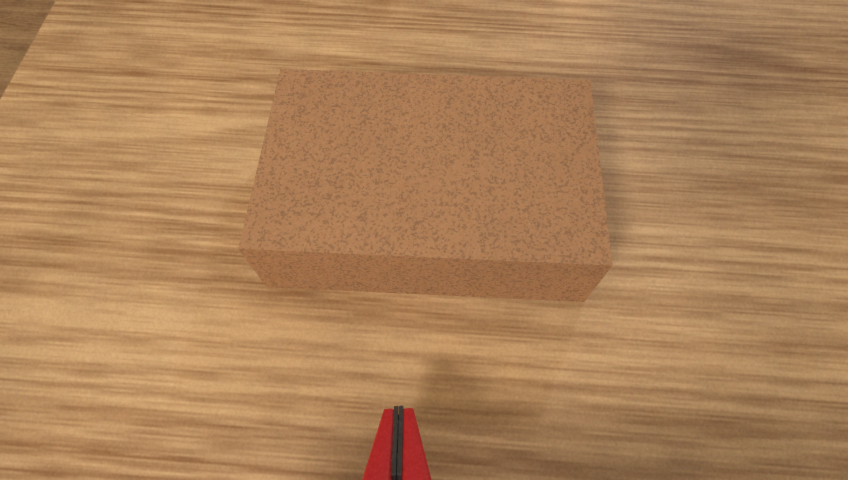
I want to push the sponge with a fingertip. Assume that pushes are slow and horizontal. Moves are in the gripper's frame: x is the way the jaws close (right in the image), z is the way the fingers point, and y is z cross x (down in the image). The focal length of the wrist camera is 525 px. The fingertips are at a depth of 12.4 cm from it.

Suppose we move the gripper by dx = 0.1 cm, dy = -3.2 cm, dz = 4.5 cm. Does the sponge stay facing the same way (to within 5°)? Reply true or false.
false

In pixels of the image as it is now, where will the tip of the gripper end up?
(403, 220)

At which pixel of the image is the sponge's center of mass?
(429, 183)

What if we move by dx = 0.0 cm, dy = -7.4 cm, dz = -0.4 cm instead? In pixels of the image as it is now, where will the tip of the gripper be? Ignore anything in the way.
(381, 121)
